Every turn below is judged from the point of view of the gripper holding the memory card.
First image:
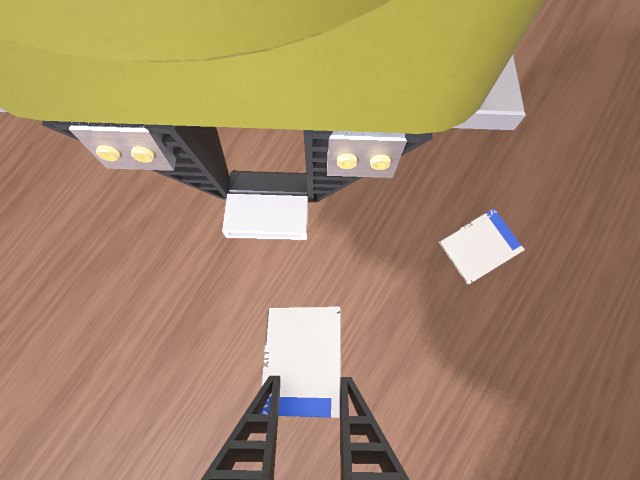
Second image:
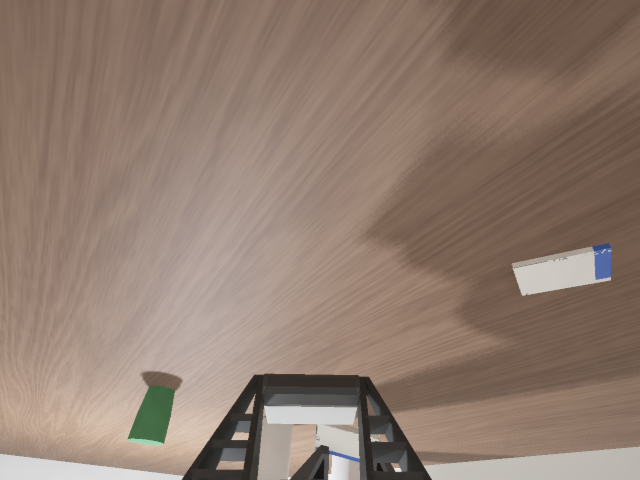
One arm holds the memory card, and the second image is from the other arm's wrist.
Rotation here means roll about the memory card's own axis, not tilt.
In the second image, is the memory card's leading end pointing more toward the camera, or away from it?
toward

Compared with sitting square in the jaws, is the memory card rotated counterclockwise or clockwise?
counterclockwise
